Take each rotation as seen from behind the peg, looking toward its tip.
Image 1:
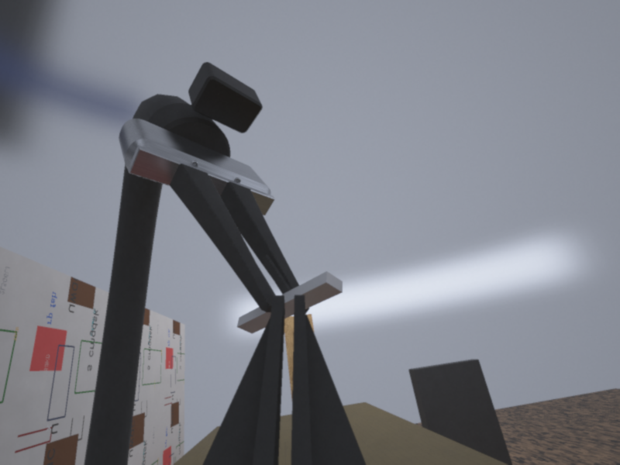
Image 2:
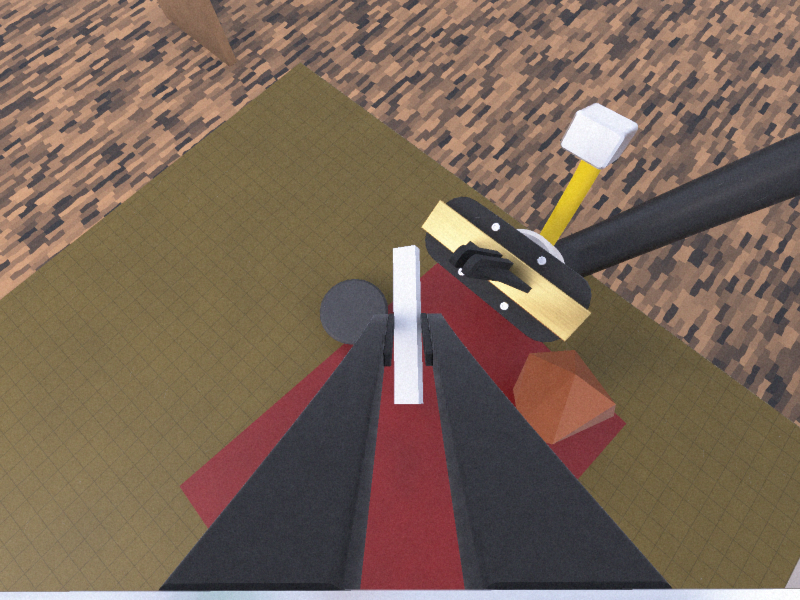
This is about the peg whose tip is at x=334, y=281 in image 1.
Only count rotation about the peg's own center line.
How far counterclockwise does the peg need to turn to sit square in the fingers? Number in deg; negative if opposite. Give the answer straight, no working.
-21
